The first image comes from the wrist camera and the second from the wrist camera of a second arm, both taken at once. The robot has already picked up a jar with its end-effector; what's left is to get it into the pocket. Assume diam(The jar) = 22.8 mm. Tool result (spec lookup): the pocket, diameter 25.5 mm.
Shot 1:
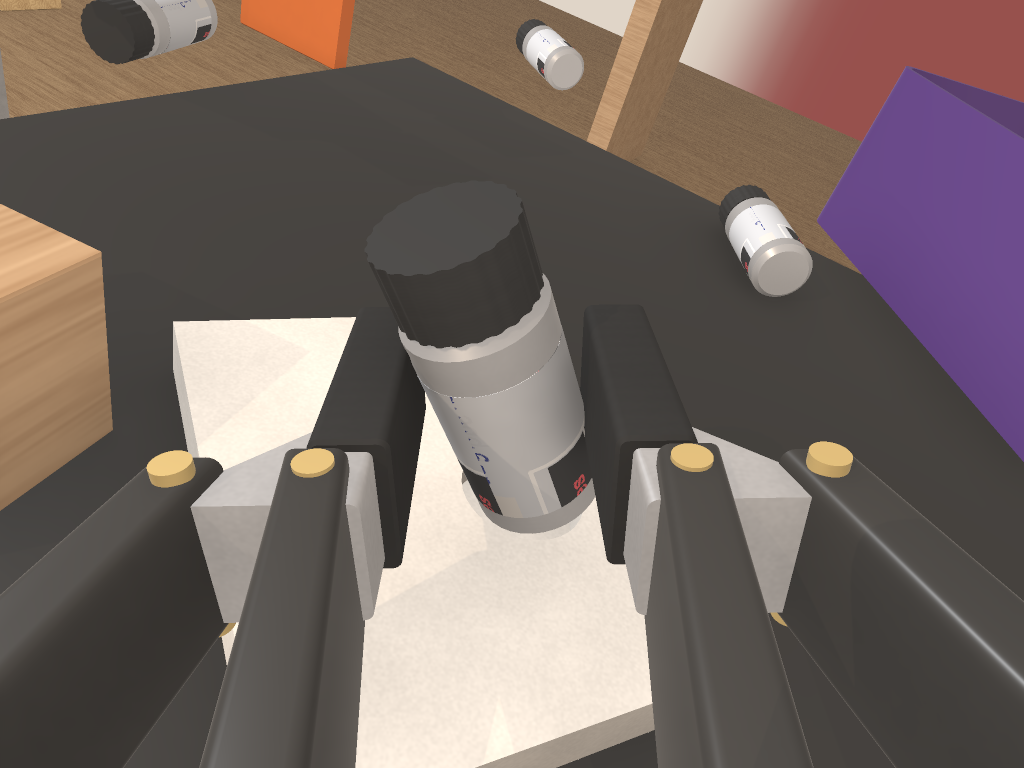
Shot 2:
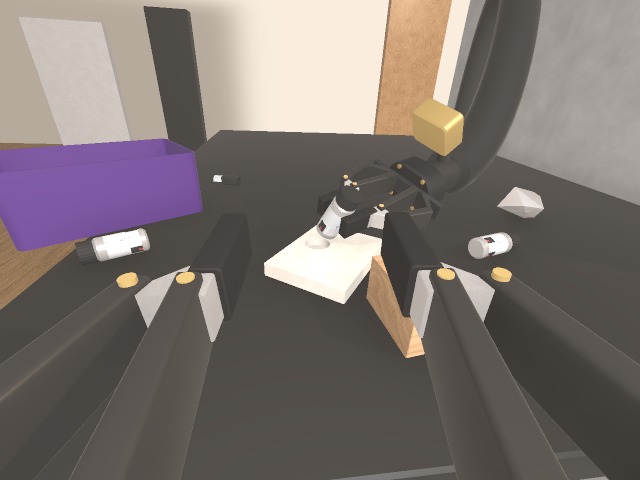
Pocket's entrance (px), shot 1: [523, 489]
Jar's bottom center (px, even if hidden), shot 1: [541, 486]
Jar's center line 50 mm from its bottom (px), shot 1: [457, 263]
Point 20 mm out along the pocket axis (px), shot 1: [553, 416]
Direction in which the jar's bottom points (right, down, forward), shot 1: [0.25, 0.70, 0.67]
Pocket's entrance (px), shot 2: [317, 243]
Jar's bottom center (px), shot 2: [325, 231]
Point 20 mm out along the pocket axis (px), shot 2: [318, 225]
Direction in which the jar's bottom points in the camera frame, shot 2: [-0.41, 0.57, 0.71]
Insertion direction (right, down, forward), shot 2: [-0.04, 0.88, 0.47]
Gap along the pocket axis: 11 mm
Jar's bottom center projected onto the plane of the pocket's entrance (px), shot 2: [325, 241]
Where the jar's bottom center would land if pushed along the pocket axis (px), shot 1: [523, 526]
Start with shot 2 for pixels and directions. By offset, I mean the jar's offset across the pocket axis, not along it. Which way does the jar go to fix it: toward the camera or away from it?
Toward the camera, 6 mm.
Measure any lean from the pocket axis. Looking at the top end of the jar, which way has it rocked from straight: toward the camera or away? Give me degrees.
Toward the camera, 22°
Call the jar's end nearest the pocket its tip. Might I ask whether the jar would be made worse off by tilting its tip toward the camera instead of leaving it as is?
No
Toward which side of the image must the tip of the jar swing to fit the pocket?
Right
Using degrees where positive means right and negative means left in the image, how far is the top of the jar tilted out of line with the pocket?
22°
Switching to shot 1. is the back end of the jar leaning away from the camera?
no
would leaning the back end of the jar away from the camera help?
yes
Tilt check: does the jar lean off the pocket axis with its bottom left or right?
Right
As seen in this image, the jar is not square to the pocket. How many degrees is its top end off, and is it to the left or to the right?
27 degrees, to the left
